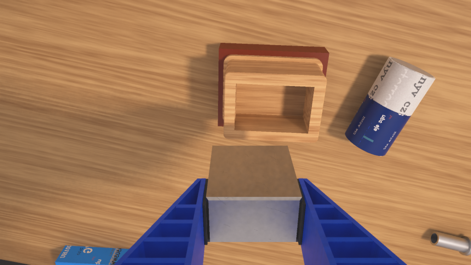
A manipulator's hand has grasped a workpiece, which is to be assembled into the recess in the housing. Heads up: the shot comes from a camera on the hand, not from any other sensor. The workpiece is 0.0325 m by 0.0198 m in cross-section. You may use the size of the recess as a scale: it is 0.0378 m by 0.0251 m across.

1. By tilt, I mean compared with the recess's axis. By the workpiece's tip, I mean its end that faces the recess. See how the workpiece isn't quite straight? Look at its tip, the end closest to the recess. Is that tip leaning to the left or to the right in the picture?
Left
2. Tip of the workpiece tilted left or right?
Left
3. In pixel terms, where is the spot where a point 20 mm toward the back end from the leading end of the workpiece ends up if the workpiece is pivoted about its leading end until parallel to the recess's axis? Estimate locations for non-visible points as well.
(249, 191)
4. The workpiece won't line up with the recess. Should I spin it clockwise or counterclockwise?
Spin it 2° clockwise.
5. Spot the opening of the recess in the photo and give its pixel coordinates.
(273, 109)
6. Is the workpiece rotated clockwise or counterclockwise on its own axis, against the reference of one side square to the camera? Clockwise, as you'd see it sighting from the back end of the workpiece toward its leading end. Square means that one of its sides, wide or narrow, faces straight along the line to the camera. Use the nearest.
clockwise
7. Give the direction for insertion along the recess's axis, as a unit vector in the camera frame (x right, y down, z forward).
[0.04, -0.45, 0.89]
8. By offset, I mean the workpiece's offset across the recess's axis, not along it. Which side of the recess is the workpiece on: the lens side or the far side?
the far side
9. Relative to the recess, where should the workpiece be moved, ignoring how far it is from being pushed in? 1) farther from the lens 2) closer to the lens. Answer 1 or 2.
2
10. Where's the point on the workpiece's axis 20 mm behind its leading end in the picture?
(251, 190)
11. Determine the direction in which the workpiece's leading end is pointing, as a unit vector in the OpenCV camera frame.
[0.00, -0.43, 0.90]
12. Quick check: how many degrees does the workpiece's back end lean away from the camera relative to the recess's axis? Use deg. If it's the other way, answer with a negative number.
-1
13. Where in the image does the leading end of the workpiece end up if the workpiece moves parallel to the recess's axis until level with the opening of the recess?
(249, 135)
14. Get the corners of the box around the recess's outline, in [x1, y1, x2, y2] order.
[234, 83, 314, 133]
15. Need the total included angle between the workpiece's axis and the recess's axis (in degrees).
2
